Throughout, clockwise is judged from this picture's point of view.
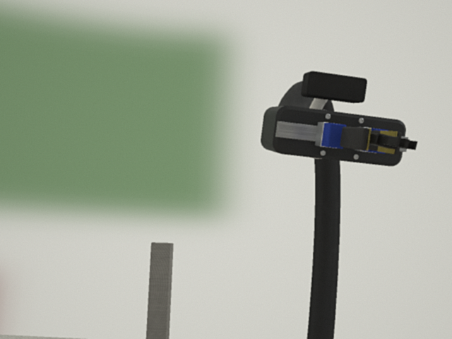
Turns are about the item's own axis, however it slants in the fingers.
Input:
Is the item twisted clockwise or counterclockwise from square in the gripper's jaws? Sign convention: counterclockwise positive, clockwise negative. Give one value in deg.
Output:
-6
